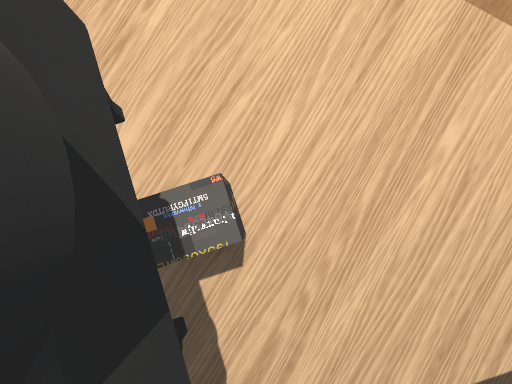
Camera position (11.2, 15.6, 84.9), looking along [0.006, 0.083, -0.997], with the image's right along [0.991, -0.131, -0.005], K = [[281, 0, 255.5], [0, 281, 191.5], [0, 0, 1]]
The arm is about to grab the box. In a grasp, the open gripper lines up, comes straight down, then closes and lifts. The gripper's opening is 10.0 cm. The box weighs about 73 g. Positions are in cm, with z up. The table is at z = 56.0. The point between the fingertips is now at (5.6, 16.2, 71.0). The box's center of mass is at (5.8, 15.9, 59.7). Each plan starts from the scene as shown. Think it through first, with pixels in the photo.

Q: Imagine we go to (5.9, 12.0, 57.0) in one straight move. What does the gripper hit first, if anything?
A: Path of the gripper's tip: (142, 219) to (208, 259)
Height above the table: 15.0 cm to 1.0 cm
After 9.2 cm, a finger hits the box at (165, 191).
Answer: The box

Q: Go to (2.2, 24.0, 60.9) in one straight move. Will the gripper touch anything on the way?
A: Path of the gripper's tip: (142, 219) to (142, 133)
Height above the table: 15.0 cm to 4.9 cm
After 9.9 cm, a finger hits the box at (157, 219).
Answer: Yes.

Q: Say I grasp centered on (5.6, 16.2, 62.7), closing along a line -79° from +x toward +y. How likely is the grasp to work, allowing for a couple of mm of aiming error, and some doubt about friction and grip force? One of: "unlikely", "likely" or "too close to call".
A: Open fingertips: (167, 158) and (204, 279)
Their height above the table: 6.7 cm
Way in: clear.
The fingers overlap it by 0.8 cm from their tips.
Width at the pads: 5.4 cm
Once gripped, the pads press on it head-on.
Weight: about 73 g
Center of mass: (196, 220), 0.2 cm horizontally from the middle of where it's gripped
The pads can hold that.
Answer: likely
